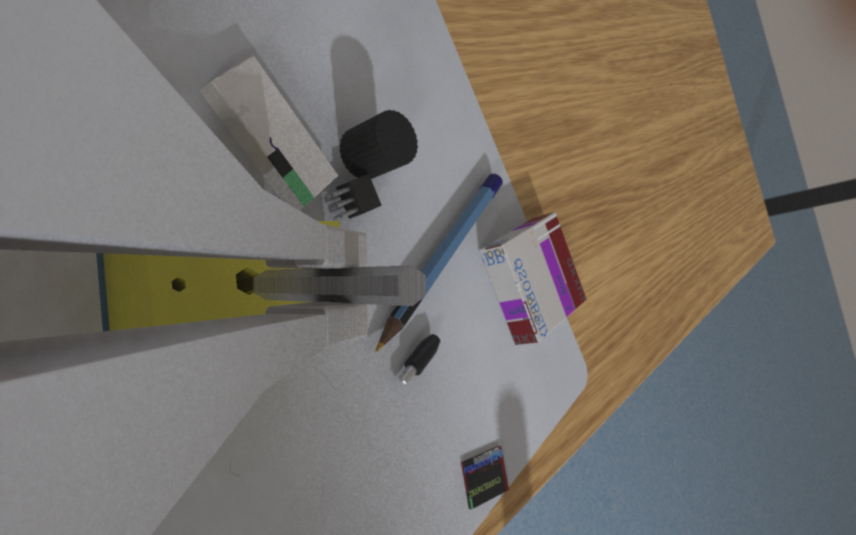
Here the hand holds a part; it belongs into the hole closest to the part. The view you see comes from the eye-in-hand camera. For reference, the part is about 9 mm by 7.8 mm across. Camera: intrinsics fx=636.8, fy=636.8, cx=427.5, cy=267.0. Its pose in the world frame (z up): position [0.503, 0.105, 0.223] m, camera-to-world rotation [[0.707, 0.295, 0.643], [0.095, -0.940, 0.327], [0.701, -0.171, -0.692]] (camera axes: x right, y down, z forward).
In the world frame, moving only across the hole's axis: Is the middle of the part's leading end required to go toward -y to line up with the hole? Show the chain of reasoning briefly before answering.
Move toward the bottom of the picture ≈ -2.9 mm, along [0.55, -0.84, 0.02]
Move further from the camera ≈ 3.4 mm, along [0.83, 0.55, 0.08]
y: -2.9 × -0.84 + 3.4 × 0.55 = 4.3 mm
Answer: no
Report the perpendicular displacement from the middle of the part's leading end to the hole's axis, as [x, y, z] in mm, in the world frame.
[1.2, 4.3, 0.2]
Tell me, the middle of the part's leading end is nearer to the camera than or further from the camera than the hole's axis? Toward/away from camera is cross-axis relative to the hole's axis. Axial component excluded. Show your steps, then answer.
Tip at (265, 285), hole at (248, 281)
Gap along the axis ≈ 16.9 mm
Pushed straight in, it lands at (241, 292)
Its miss has a component of 9.9 px nearer to the camera
Scale that way ≈ 2.91 px/mm
Offset = 9.9 / 2.91 = 3.4 mm
Answer: nearer
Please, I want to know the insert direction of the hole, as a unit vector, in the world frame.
[0.07, 0.03, -1.00]
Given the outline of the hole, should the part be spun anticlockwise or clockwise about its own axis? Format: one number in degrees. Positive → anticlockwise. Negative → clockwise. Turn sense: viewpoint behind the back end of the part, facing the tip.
2
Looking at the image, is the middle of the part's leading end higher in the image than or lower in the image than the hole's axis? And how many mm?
2.9 mm lower
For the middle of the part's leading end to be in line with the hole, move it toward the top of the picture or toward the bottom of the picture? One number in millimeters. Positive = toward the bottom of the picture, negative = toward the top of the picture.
-2.9
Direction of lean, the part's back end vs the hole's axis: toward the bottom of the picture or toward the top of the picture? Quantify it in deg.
9° down
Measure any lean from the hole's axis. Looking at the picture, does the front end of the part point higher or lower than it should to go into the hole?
higher
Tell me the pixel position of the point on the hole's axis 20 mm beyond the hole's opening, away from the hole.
(277, 270)
